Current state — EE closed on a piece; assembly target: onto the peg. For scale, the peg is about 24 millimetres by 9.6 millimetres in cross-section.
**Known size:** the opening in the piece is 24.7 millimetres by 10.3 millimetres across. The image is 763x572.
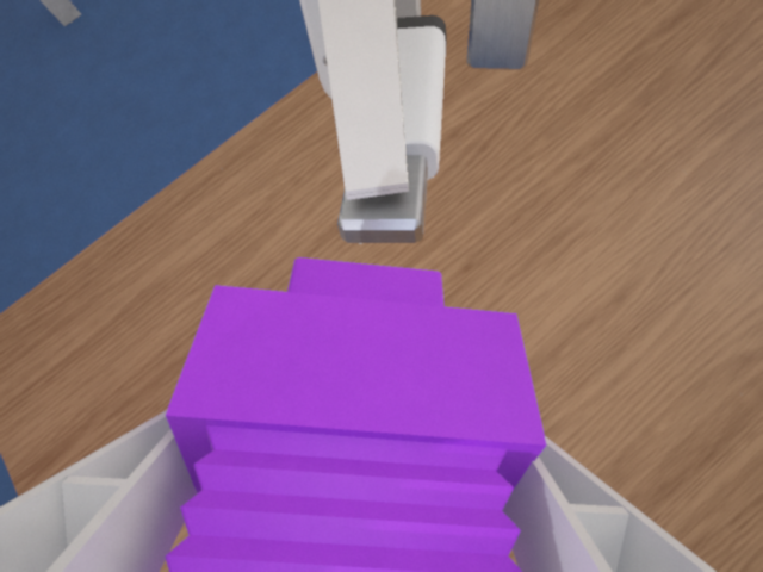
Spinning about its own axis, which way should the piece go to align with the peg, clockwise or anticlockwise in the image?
It should go anticlockwise.
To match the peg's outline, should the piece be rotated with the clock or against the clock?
against
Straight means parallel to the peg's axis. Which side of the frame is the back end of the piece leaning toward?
Right
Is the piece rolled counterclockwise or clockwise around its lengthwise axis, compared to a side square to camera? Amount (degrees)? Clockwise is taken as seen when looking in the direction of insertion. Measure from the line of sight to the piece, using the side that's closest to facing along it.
Clockwise, 2°
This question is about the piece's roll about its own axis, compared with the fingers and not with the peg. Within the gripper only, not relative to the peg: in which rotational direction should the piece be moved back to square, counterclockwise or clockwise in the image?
Counterclockwise
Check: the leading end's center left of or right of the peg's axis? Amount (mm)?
Left, 1.6 mm
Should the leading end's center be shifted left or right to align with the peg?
Right
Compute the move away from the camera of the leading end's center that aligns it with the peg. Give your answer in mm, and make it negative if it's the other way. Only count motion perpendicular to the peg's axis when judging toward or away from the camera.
+6.2
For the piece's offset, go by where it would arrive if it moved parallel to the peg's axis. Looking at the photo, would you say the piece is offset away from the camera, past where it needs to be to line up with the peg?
No
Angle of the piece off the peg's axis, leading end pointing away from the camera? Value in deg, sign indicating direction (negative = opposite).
+11
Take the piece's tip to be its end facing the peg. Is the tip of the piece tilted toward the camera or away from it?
away
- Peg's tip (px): [379, 236]
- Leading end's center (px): [365, 293]
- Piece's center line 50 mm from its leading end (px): [350, 504]
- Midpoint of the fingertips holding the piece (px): [354, 447]
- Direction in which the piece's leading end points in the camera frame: [0.03, -0.71, 0.71]
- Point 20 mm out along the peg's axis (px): [371, 295]
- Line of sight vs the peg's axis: 50°
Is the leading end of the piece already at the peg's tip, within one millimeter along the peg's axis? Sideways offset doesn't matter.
No
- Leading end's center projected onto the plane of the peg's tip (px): [376, 221]
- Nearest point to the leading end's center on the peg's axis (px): [369, 307]
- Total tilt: 12°
